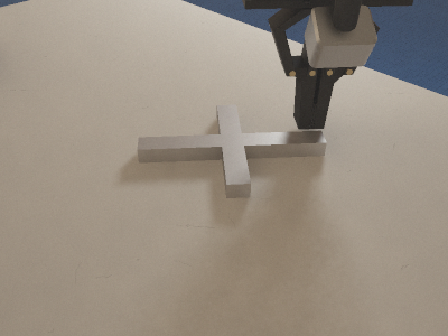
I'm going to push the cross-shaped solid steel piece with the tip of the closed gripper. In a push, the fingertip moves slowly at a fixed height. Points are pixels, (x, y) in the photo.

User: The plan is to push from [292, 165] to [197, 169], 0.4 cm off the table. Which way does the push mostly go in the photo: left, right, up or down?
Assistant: left

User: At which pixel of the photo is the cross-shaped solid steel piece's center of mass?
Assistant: [231, 146]

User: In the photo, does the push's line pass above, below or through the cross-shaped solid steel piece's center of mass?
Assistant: Below it

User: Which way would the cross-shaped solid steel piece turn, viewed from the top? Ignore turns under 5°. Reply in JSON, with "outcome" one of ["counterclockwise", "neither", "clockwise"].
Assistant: {"outcome": "clockwise"}
